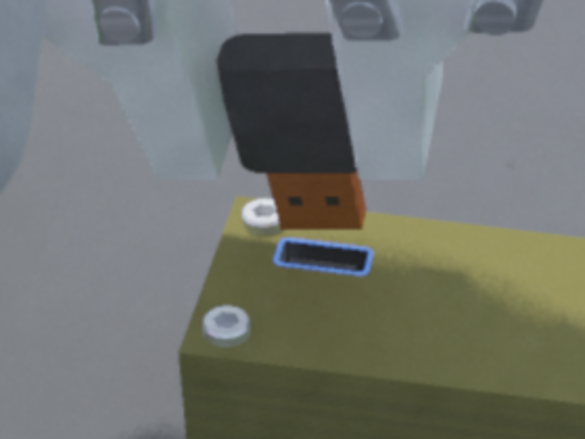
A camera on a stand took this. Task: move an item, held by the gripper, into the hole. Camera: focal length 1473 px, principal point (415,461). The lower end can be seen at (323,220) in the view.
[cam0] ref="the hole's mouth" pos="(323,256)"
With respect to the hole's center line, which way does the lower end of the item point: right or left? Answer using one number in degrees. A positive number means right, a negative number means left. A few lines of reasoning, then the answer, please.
Lower end at (323,220)
20 mm back along its center line: (298,108)
If it were straight, that would be at (323,98)
The difference has a component of 25.3 px left
At about 7.58 px/mm, that's 25.3 / 7.58 = 3.3 mm
Its tail end leans asin(3.3 / 20) = 9° that way, so its lower end points right
Answer: 9
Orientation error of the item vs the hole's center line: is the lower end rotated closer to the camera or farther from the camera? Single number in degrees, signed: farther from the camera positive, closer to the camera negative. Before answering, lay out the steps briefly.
If it were straight, the item would be seen about 53° from end-on
It's seen about 48° from end-on
Its tail end leans 53 - 48 = 5° closer to the camera, so its lower end points farther from the camera
Answer: 5
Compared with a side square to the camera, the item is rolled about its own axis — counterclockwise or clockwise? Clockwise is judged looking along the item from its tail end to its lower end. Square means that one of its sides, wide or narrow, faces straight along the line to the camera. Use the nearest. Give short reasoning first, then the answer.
Across its lower end, its midline runs from (282,220) to (364,220)
Square to the camera, that would run from (282,229) to (364,211)
So it's rolled about 19° clockwise
Answer: Clockwise
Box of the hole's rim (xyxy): [277, 240, 369, 273]
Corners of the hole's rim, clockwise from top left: (284,240), (369,250), (364,273), (277,262)
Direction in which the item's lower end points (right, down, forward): [0.12, 0.61, 0.78]
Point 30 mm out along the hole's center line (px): (323,76)
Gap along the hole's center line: 6.7 mm
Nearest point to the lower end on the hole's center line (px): (323,219)
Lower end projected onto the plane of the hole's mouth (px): (323,257)
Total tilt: 11°
